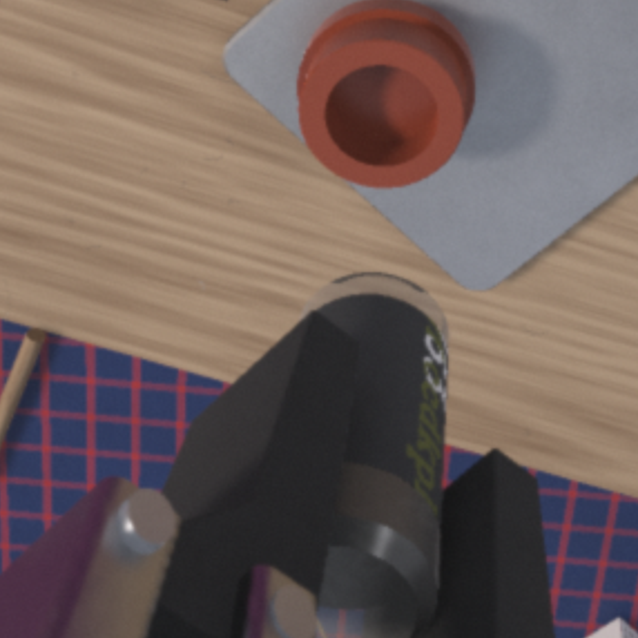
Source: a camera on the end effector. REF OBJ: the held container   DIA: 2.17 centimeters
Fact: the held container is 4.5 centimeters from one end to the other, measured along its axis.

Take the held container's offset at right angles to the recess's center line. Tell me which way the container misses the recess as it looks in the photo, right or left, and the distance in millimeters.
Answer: Right, 5 millimeters

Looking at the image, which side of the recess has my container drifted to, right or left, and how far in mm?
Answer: Right, 5 mm

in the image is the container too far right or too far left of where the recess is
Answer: too far right

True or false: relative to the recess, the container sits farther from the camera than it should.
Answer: False

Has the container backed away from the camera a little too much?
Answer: No
